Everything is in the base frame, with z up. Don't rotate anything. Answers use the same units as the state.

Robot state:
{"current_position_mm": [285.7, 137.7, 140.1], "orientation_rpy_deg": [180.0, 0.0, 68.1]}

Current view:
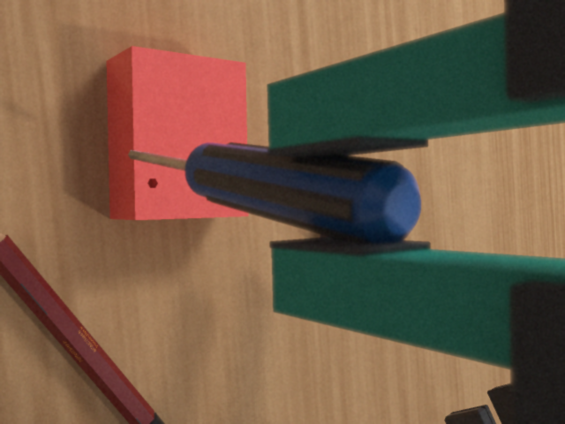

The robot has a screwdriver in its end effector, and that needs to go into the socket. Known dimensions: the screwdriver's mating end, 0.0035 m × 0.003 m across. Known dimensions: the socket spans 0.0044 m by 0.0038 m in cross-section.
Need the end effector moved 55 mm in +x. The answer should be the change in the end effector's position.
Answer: [55.0, 0.0, 0.0]
